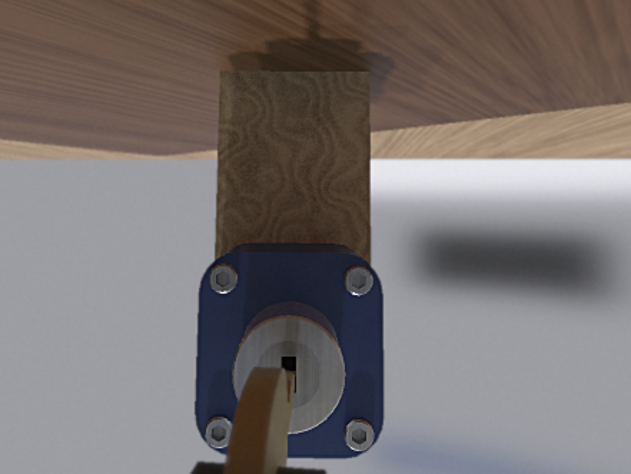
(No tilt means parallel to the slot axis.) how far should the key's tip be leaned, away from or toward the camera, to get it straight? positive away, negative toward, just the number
+2°

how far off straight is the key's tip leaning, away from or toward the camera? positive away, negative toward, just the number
-2°

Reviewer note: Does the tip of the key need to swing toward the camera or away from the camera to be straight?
The tip needs to swing 2° away from the camera.

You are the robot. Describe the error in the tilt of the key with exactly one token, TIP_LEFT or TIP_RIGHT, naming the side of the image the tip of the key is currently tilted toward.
TIP_RIGHT

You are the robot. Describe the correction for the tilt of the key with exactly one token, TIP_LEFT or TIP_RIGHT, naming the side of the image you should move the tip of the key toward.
TIP_LEFT

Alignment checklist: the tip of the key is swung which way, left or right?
right
